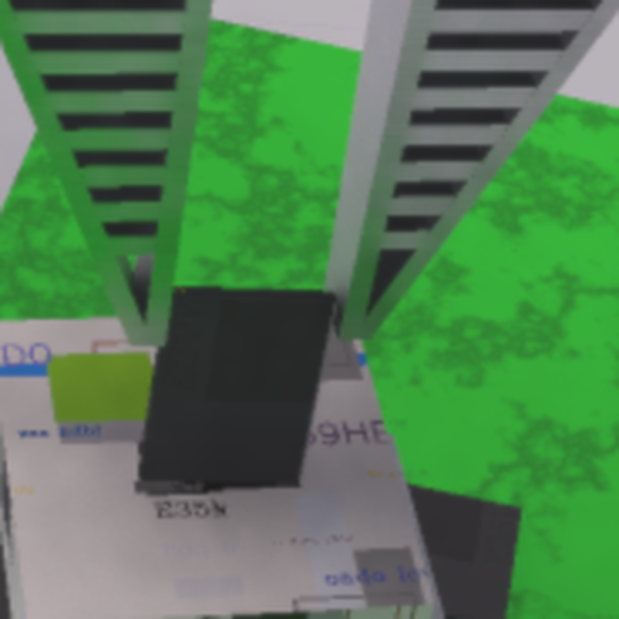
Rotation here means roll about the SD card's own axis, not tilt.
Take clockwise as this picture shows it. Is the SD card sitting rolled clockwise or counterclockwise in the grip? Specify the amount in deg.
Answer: Counterclockwise, 0.4°
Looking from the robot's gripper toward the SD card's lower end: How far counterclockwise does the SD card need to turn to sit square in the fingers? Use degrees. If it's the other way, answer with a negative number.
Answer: -0.4
